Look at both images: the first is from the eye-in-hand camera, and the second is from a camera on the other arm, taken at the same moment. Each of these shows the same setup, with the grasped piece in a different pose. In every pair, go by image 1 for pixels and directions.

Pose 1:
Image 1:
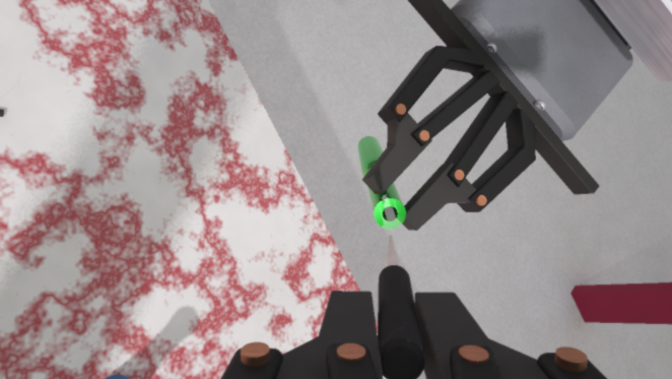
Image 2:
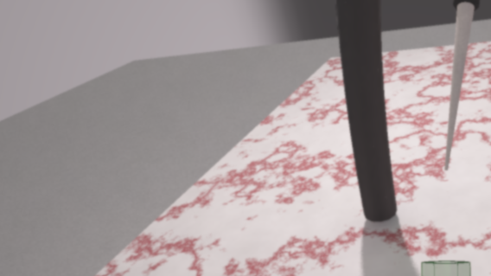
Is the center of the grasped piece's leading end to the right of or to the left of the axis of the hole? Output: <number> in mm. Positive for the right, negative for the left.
-2.2
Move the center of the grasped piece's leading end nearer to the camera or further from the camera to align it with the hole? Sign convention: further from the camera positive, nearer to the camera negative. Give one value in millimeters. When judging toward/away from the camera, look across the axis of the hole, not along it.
-0.1
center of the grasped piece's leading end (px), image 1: (390, 236)
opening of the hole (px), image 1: (389, 213)
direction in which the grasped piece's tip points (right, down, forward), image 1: [0.10, -0.06, 0.99]

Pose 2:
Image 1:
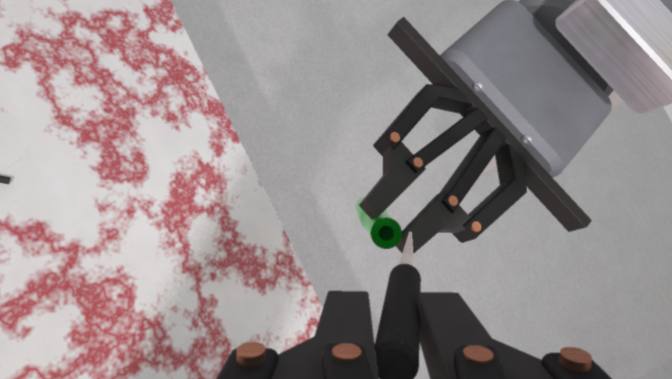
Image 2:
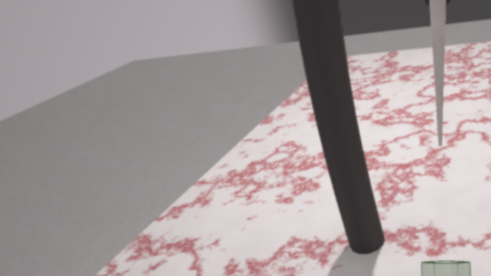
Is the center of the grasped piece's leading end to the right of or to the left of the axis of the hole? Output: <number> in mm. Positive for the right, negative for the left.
5.9
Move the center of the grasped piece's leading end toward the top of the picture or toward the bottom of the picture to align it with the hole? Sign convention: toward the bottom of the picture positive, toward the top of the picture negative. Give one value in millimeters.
3.5
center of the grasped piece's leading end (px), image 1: (410, 232)
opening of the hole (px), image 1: (386, 233)
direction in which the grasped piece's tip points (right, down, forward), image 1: [0.18, -0.08, 0.98]

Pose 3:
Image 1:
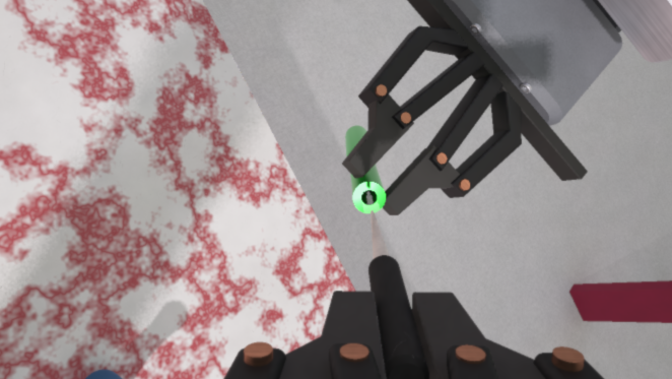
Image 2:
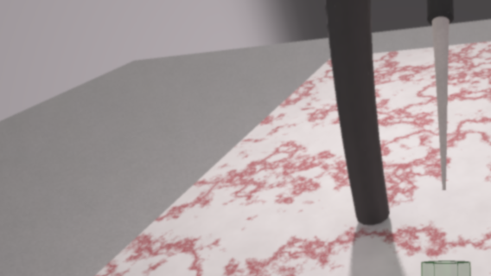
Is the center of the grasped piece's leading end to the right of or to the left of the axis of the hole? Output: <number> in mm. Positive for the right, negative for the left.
0.0
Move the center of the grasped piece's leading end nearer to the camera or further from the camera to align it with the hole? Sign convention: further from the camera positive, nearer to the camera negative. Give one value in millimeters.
0.0
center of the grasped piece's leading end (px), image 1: (372, 211)
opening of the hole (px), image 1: (369, 197)
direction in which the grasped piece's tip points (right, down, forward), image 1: [0.02, -0.18, 0.98]

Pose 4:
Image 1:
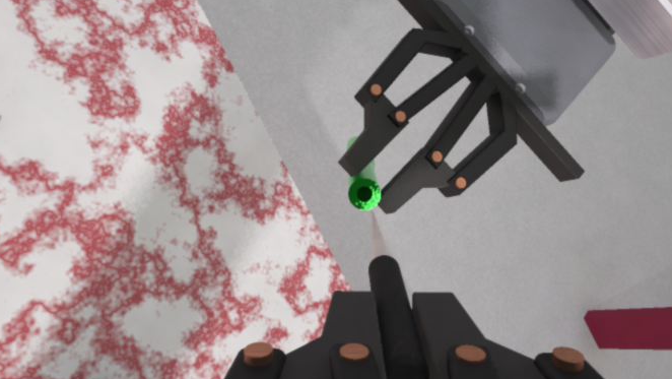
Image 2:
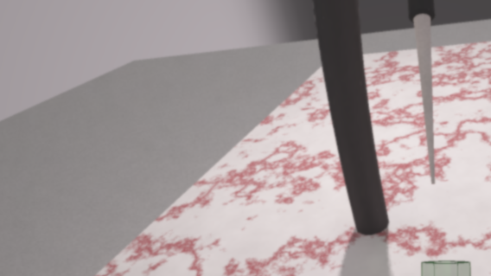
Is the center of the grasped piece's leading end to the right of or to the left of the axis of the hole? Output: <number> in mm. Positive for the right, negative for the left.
2.1
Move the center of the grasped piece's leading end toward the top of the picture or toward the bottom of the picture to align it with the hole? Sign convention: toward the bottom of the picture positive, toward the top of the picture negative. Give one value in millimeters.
-2.0
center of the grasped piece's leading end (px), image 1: (372, 211)
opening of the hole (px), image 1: (364, 194)
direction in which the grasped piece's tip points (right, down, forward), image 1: [0.02, -0.18, 0.98]
